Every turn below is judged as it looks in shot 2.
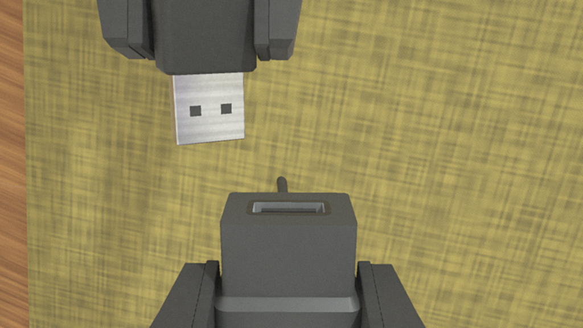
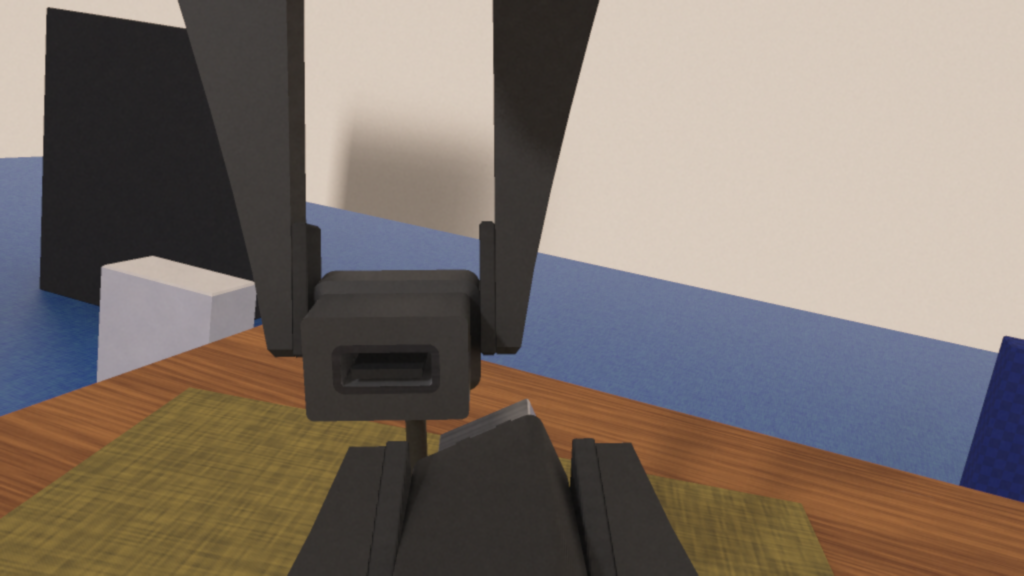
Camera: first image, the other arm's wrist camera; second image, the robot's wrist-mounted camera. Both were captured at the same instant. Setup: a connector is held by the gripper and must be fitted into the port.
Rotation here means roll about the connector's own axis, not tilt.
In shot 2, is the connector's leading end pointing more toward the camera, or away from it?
away

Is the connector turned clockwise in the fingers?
no

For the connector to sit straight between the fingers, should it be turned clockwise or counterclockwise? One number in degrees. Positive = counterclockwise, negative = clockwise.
-23
